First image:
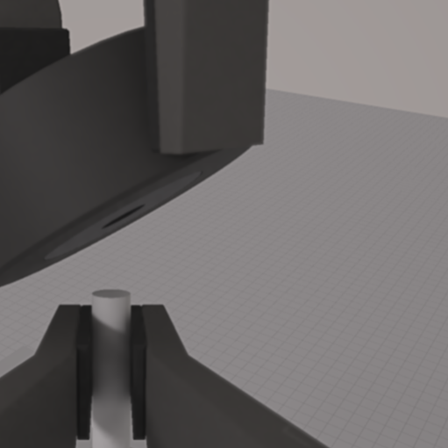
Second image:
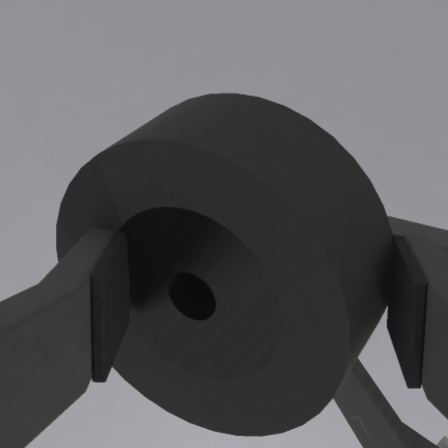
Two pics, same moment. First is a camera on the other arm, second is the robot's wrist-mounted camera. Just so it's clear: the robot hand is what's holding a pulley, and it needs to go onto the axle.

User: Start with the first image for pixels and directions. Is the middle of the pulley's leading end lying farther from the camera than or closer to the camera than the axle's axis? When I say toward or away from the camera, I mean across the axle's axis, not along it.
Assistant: closer
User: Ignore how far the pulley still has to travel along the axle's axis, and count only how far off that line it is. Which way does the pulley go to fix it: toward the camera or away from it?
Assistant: Away from the camera, 3 mm.
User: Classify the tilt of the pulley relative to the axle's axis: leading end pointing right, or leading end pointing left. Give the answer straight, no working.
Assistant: right
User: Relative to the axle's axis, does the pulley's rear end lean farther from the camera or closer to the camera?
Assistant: farther
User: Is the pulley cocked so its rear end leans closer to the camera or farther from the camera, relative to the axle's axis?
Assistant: farther
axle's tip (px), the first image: (111, 293)
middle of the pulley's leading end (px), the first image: (123, 216)
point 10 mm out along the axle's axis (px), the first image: (111, 237)
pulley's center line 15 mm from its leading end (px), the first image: (81, 140)
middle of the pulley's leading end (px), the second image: (253, 233)
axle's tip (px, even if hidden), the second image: (235, 213)
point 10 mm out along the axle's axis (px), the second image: (233, 226)
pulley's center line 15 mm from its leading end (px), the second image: (210, 277)
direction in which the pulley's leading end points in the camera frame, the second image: [0.44, -0.38, 0.82]
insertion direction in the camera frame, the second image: [-0.01, -0.14, 0.99]
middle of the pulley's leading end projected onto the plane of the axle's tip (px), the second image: (254, 215)
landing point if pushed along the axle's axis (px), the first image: (123, 297)
